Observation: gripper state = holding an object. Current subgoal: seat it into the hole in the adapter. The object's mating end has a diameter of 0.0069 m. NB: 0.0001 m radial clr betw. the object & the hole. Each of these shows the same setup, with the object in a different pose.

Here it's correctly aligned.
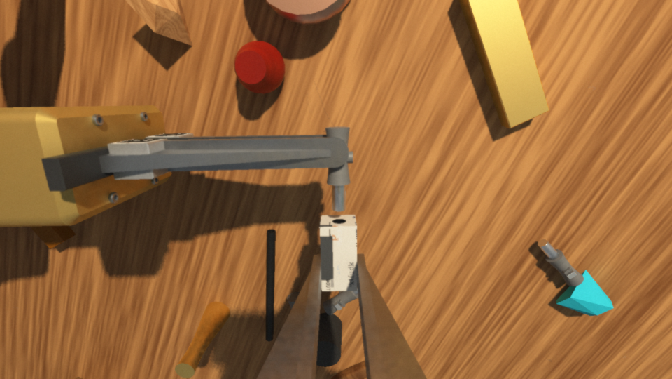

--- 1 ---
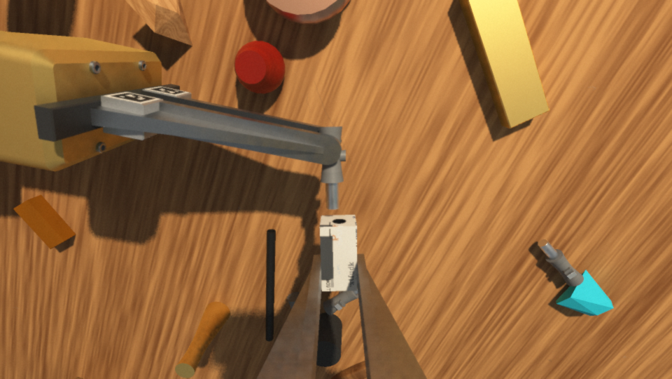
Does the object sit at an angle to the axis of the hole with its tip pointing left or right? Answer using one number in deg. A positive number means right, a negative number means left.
0
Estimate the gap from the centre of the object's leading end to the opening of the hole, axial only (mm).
7

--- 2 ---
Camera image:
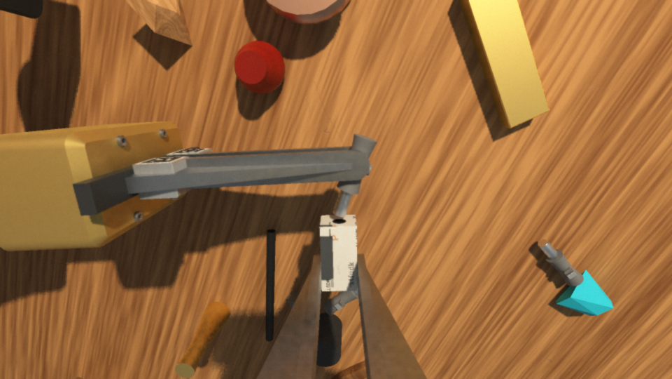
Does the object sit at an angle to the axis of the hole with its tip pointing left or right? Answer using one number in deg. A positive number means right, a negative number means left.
-19
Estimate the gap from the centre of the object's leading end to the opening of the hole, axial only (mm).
4

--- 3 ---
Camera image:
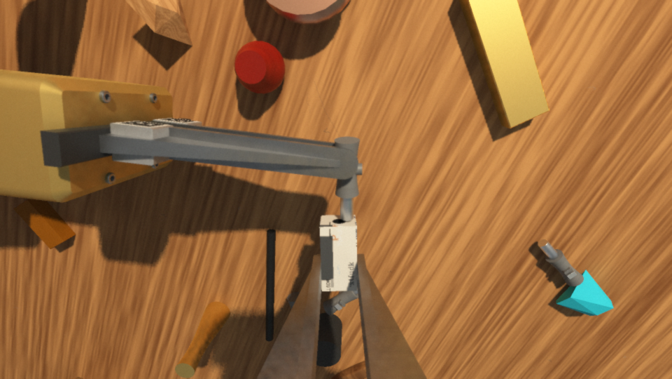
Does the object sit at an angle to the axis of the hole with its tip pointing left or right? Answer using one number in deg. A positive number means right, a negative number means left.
0
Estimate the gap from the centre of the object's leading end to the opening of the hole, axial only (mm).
2

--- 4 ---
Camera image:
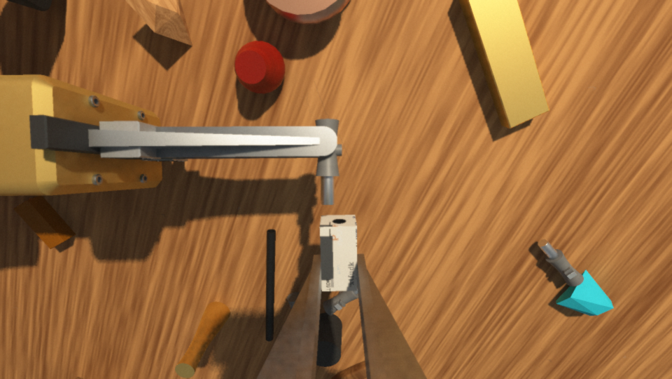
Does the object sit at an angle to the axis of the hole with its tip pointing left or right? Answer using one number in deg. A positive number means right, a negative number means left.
-1
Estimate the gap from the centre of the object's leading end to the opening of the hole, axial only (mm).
10

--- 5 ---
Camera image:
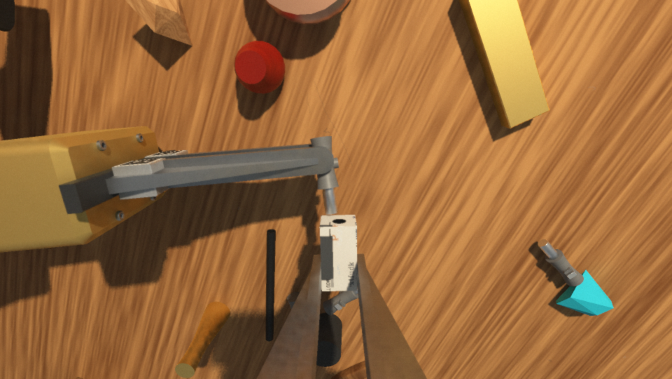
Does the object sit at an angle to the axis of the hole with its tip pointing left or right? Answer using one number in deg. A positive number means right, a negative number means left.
7
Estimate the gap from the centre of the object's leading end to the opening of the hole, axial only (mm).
1

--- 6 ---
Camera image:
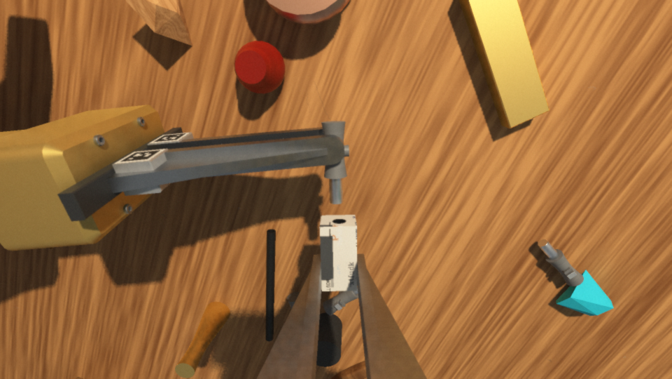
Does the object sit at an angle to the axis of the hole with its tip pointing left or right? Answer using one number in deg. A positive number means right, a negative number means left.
1
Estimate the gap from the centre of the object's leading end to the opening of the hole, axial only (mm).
9

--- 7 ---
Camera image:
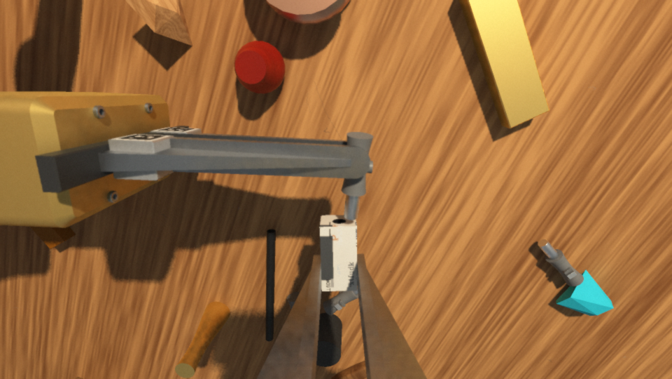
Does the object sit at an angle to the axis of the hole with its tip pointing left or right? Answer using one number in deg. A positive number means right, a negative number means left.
-6
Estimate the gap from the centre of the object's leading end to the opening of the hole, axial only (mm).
5
